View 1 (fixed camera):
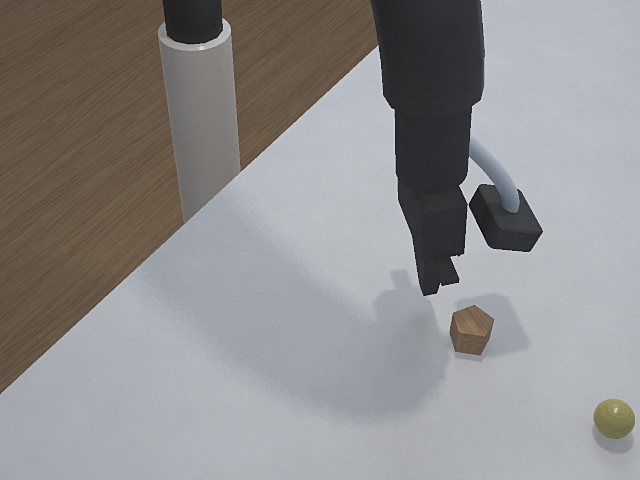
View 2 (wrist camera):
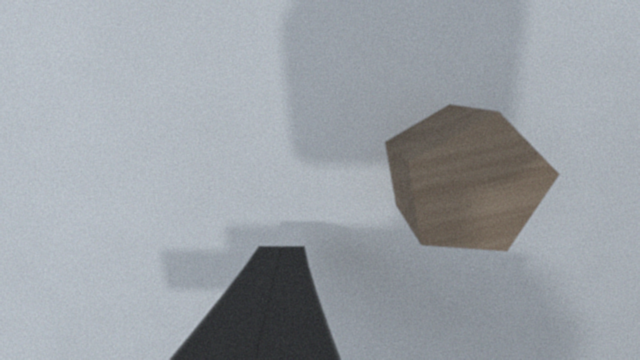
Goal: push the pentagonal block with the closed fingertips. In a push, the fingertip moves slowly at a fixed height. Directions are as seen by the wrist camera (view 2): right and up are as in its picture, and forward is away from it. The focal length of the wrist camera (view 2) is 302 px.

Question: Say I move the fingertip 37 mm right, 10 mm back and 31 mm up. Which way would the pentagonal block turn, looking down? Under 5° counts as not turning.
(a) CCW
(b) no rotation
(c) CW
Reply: c
